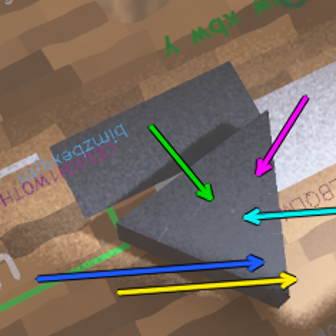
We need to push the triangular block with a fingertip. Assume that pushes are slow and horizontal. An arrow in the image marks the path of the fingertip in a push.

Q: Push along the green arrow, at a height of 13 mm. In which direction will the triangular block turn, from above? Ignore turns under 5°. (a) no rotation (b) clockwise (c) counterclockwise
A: a

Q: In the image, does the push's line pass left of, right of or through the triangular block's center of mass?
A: Through it

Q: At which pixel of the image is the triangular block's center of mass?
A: (221, 217)

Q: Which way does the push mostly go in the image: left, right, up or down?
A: down
